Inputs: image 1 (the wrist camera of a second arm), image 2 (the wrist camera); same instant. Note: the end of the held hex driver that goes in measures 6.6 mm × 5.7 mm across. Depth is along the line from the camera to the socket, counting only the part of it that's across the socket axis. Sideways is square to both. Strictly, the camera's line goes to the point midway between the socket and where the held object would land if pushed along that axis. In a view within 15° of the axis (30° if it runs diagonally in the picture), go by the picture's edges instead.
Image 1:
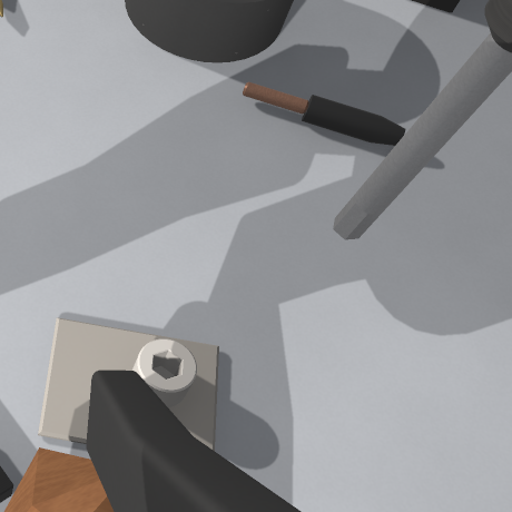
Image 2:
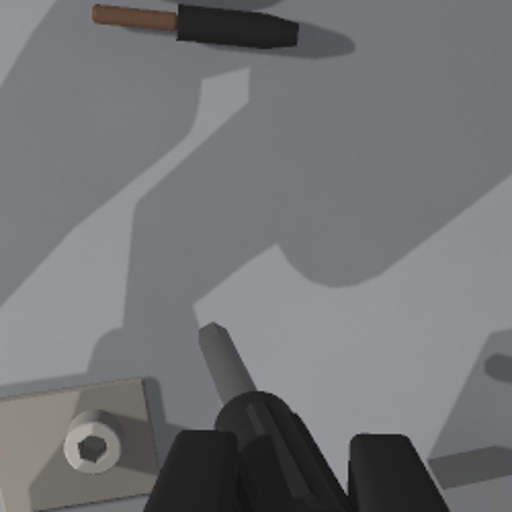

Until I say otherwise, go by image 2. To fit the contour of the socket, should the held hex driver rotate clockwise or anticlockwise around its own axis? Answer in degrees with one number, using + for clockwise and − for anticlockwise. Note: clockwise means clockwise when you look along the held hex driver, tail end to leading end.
-9

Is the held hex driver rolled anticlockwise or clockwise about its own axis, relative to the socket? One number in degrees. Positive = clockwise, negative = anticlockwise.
9

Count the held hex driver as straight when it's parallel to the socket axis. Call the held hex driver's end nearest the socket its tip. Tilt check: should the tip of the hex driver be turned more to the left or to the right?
right

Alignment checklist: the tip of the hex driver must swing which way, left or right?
right

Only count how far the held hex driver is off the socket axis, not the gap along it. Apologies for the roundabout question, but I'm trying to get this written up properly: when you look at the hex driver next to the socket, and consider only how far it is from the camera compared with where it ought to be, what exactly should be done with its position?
Move it farther from the camera

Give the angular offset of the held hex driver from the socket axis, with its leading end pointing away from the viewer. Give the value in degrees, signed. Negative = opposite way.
1

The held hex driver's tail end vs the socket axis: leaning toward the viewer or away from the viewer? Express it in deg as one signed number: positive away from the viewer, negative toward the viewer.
-1

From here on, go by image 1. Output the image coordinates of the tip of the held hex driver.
(345, 229)

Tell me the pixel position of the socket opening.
(167, 364)

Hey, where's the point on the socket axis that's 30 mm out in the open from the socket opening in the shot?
(202, 293)

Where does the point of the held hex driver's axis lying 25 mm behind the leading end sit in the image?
(411, 154)

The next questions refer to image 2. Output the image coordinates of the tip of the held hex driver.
(212, 336)

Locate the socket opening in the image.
(93, 449)

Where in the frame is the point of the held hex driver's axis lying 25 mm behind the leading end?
(228, 371)

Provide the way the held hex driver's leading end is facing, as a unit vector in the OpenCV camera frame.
[-0.23, -0.28, 0.93]

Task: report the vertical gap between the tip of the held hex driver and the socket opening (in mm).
20.4

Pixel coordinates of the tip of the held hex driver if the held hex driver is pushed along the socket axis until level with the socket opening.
(210, 311)

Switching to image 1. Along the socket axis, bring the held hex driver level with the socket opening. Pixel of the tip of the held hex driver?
(310, 280)

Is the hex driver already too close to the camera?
No

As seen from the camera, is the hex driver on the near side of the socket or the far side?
far
